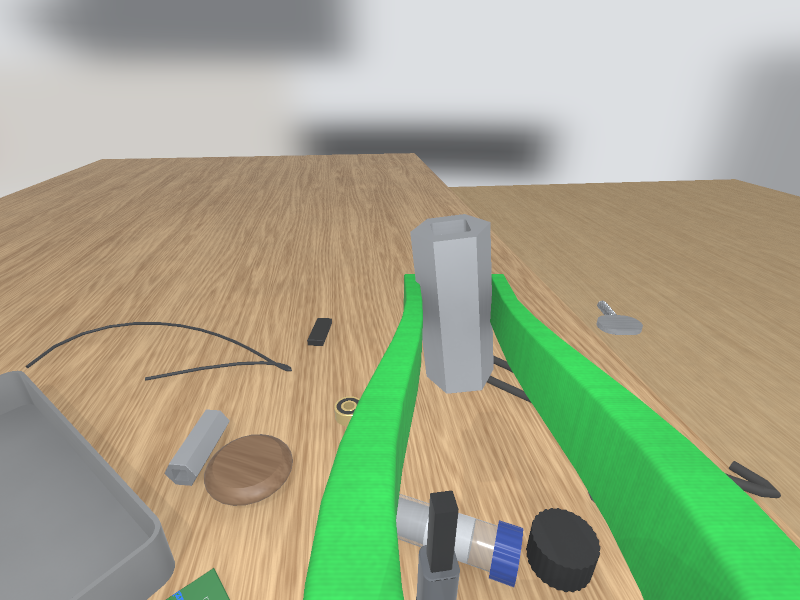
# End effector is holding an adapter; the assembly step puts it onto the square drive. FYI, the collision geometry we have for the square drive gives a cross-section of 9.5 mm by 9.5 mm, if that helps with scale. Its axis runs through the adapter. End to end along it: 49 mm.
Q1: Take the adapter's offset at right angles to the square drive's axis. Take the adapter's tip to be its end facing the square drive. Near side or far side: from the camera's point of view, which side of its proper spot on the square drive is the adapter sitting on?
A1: Near side
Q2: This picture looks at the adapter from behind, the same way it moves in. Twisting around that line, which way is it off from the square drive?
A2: Clockwise.
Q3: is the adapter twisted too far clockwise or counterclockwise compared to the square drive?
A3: clockwise
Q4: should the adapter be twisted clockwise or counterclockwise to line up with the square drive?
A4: counterclockwise
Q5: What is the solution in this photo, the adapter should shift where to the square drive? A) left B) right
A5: A
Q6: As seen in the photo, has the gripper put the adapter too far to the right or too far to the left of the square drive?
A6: It has put it too far to the right.
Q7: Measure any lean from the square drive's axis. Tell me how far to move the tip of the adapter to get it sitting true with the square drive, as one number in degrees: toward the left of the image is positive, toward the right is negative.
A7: 7°
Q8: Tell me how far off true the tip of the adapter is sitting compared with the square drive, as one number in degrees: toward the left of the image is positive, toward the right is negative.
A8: -7°
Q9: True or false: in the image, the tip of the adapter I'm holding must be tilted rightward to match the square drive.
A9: False
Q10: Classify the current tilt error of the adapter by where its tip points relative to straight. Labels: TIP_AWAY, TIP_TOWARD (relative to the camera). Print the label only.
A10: TIP_AWAY
